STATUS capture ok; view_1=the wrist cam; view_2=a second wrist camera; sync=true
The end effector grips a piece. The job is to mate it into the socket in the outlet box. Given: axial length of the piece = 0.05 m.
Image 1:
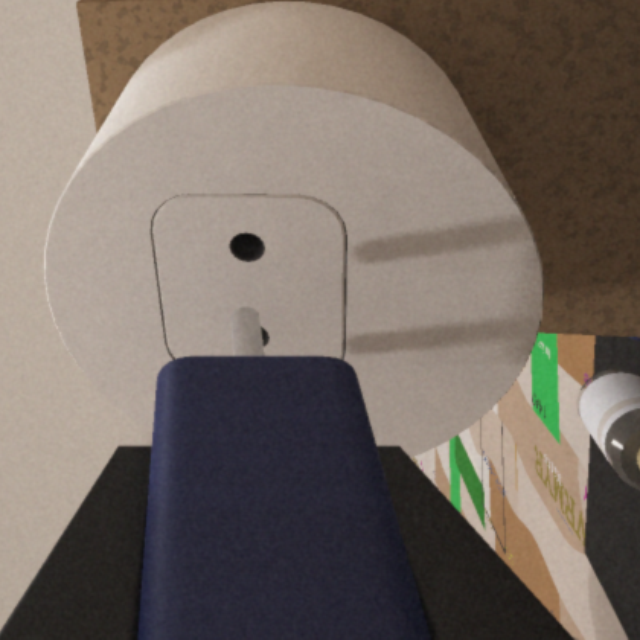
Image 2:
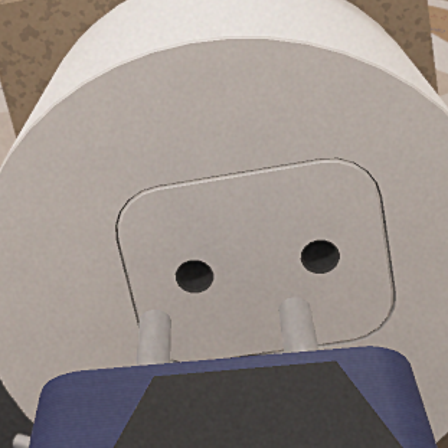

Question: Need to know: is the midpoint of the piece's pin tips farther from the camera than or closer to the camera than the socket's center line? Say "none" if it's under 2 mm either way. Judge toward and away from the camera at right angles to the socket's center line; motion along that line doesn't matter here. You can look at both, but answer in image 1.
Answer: Farther

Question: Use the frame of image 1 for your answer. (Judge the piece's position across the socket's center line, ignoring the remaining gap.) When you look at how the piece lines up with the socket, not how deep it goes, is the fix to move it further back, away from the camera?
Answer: No

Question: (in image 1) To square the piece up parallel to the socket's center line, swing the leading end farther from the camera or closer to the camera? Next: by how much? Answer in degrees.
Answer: Closer, 1°

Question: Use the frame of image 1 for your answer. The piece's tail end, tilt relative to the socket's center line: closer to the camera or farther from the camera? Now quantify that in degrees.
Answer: Closer, 1°

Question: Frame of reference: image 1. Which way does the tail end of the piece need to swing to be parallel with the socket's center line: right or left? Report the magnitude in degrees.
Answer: Left, 8°

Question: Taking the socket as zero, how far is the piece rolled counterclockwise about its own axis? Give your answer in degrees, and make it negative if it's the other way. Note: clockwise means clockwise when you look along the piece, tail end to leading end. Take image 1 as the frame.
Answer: -5

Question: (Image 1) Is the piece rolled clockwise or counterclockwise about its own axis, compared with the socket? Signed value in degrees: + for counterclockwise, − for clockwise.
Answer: -5

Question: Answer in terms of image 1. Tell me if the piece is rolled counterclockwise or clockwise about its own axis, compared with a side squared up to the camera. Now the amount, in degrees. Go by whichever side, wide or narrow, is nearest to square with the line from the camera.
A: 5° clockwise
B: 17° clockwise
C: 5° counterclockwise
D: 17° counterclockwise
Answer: A
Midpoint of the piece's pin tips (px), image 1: [243, 362]
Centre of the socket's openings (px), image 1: [250, 293]
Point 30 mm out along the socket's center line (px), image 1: [233, 456]
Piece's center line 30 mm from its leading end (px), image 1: [260, 567]
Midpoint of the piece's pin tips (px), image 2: [224, 312]
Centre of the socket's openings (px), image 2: [256, 266]
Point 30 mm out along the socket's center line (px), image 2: [273, 429]
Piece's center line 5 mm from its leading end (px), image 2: [226, 342]
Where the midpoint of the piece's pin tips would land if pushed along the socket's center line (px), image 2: [223, 268]
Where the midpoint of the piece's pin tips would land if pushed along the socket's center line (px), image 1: [247, 316]
